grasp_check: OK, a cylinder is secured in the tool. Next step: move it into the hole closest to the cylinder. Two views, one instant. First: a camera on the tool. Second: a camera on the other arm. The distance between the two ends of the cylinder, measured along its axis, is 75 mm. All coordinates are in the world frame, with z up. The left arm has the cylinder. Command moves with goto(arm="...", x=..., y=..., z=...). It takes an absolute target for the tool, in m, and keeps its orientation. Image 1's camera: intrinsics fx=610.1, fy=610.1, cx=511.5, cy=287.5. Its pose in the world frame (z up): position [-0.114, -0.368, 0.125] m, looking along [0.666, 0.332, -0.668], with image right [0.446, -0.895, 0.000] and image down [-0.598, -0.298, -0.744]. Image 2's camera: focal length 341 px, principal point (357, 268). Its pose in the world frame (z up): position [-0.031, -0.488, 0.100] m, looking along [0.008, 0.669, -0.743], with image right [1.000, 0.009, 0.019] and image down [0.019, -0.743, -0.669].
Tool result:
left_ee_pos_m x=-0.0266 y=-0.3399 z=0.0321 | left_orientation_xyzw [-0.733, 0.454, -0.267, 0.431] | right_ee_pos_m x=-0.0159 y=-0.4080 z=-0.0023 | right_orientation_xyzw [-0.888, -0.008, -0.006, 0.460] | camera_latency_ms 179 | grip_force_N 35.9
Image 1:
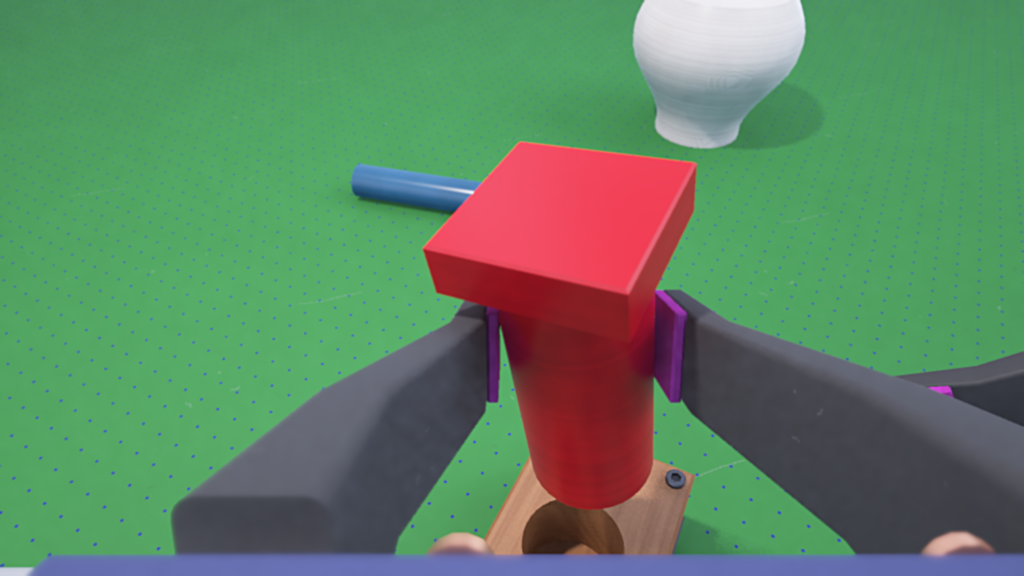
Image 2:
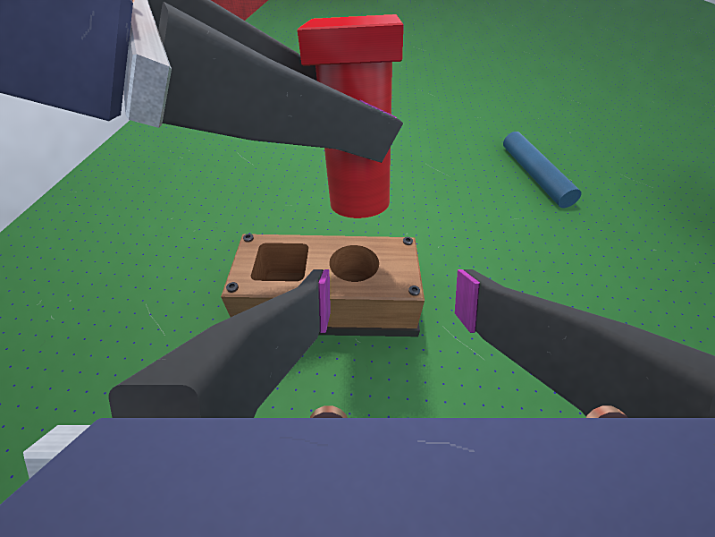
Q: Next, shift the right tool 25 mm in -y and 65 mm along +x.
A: goto(arm="right", x=0.0491, y=-0.4330, z=-0.0023)
